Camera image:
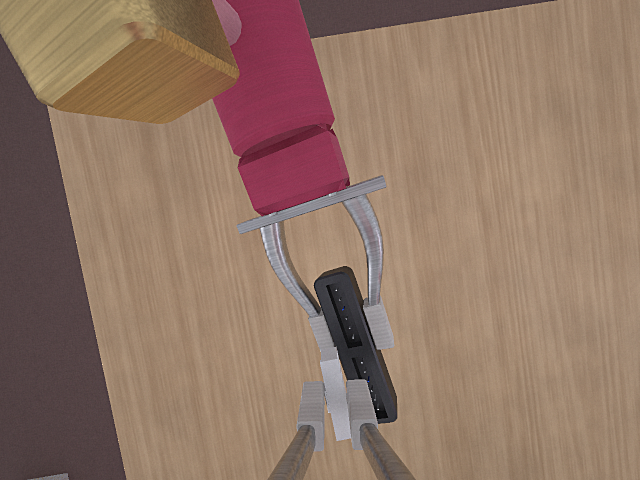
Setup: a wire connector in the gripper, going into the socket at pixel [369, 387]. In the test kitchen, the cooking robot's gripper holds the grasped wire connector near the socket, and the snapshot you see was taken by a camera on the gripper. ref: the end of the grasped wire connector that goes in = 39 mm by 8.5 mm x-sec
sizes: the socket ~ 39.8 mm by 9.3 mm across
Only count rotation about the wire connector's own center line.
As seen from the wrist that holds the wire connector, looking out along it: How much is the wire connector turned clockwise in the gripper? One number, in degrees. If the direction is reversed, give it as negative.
-9.1
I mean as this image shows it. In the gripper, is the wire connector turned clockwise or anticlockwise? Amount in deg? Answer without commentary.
9.1 degrees anticlockwise
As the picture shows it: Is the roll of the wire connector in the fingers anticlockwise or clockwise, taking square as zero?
anticlockwise
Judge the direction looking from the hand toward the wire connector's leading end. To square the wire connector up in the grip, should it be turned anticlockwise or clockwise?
clockwise
